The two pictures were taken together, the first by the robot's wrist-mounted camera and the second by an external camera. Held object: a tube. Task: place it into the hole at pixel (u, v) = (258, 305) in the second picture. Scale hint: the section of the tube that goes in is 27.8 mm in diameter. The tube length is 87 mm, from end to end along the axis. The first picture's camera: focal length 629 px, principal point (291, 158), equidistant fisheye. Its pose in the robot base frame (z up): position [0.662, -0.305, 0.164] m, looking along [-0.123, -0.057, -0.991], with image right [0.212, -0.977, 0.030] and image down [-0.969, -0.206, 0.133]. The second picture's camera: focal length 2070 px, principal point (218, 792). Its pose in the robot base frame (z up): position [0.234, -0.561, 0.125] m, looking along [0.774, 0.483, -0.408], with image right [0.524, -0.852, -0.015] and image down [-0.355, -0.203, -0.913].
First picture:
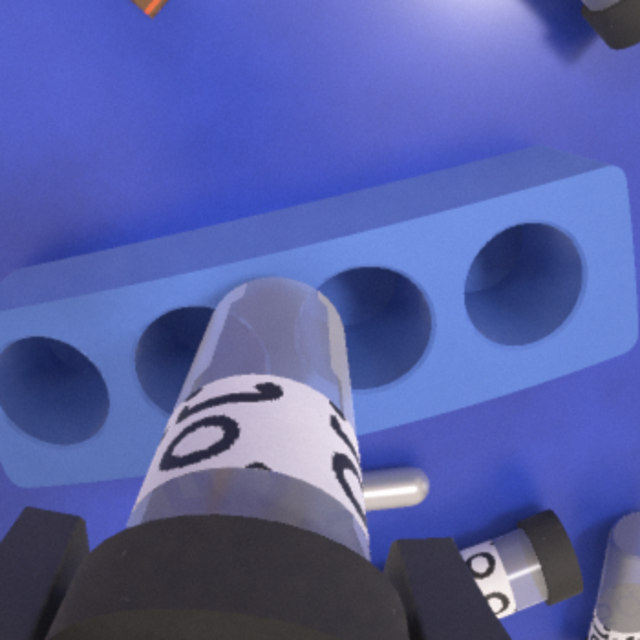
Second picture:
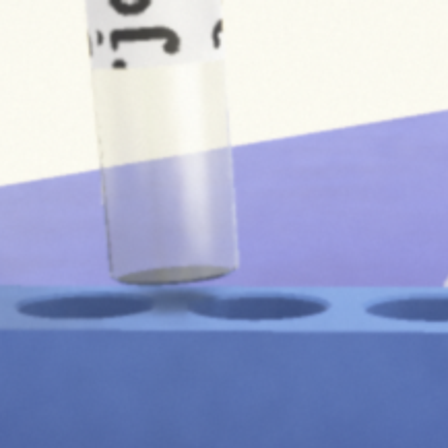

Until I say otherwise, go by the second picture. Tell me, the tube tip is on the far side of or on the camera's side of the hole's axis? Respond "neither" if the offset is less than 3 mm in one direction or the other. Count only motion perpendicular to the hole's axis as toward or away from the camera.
far side
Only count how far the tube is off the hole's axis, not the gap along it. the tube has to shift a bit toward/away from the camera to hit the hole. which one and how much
toward, 7.5 mm
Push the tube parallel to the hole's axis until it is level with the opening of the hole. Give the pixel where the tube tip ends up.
(175, 300)
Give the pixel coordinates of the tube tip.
(174, 275)
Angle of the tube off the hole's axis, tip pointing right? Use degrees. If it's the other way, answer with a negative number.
3.3
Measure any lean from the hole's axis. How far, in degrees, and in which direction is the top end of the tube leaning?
3.3° to the left
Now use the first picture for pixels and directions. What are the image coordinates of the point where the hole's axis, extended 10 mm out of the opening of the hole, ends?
(373, 351)
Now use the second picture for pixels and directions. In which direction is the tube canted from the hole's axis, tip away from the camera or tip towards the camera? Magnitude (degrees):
towards, 1.4°
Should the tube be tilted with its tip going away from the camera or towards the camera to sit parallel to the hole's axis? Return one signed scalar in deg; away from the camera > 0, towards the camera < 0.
1.4
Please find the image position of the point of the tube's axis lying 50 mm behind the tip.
(154, 26)
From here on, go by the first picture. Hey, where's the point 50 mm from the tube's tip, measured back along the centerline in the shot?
(255, 488)
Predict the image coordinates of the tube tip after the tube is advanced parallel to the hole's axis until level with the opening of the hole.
(276, 329)
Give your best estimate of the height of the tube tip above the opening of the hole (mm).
5.3 mm
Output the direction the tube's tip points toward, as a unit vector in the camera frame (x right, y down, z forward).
[0.03, -0.13, 0.99]
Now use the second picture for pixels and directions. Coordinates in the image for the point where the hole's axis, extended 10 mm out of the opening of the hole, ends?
(258, 257)
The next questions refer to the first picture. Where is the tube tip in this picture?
(276, 339)
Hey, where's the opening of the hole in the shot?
(366, 332)
